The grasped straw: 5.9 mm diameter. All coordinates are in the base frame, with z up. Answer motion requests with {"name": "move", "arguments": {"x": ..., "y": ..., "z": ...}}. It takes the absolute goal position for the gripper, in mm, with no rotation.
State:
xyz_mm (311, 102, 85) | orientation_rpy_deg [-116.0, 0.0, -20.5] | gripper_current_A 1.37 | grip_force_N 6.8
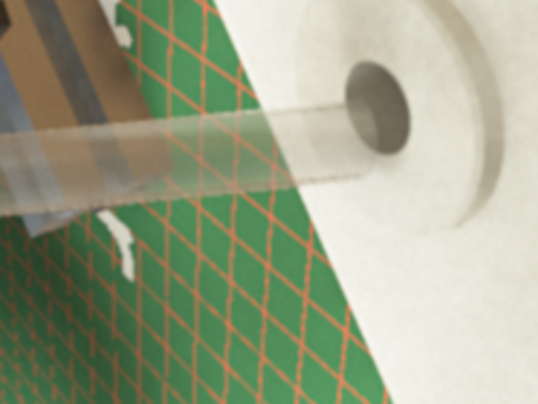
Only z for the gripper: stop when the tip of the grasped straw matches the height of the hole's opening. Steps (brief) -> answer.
Now at (311, 102, 85)
Move by (0, 0, -1)
x: 311 + 0 = 311
y: 102 + 0 = 102
z: 85 - 1 = 84
So: {"name": "move", "arguments": {"x": 311, "y": 102, "z": 84}}
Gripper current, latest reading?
1.37 A
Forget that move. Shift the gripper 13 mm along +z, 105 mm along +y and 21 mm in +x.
{"name": "move", "arguments": {"x": 332, "y": 207, "z": 98}}
